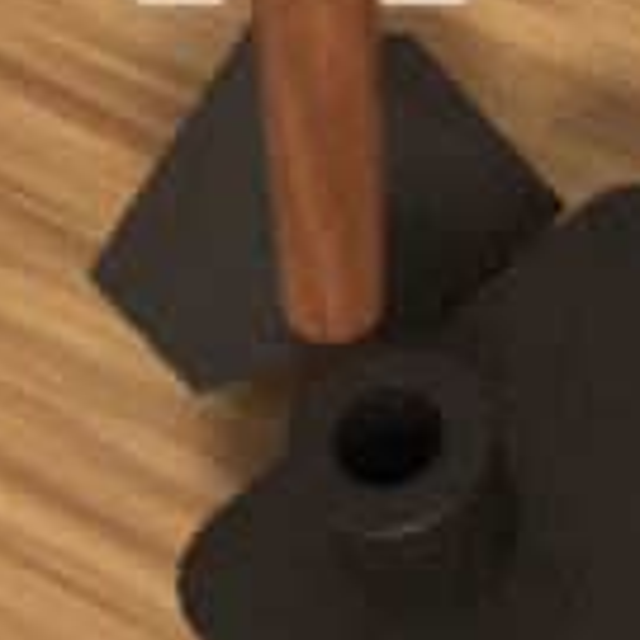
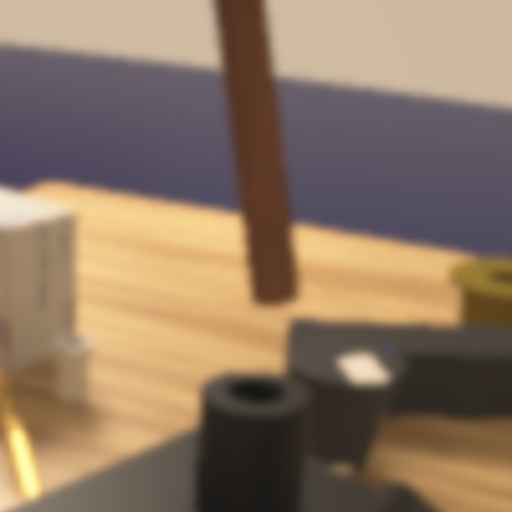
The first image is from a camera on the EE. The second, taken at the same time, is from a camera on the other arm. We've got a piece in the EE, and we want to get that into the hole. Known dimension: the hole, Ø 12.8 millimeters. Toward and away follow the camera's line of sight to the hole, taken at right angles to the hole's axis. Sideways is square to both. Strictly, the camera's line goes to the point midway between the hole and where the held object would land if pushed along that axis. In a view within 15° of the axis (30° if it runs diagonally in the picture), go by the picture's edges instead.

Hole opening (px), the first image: [388, 436]
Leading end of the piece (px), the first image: [333, 299]
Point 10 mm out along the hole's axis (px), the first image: [371, 399]
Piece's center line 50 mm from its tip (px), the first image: [315, 8]
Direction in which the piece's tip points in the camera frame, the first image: [-0.18, 0.50, 0.85]
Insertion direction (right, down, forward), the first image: [0.00, 0.50, 0.87]
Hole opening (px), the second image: [255, 391]
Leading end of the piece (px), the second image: [275, 297]
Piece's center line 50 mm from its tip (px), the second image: [246, 55]
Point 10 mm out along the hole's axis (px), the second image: [259, 347]
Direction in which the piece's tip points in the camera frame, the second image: [0.15, 0.95, 0.28]
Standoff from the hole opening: 23 mm
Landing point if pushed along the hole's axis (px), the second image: [267, 402]
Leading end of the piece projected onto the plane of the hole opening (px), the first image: [375, 395]
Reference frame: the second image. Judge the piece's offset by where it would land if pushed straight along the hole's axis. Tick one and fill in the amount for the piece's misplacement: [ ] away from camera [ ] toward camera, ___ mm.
Toward camera, 5 mm
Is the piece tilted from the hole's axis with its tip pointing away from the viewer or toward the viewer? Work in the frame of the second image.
Away
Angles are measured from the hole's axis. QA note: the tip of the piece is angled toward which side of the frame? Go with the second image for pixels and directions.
Right
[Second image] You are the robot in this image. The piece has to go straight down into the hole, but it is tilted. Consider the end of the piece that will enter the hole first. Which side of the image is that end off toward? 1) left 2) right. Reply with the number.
2
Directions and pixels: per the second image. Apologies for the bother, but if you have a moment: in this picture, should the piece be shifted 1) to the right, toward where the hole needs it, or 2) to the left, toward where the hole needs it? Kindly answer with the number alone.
2
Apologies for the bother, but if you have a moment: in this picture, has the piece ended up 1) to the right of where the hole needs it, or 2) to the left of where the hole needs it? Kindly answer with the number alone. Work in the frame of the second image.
1
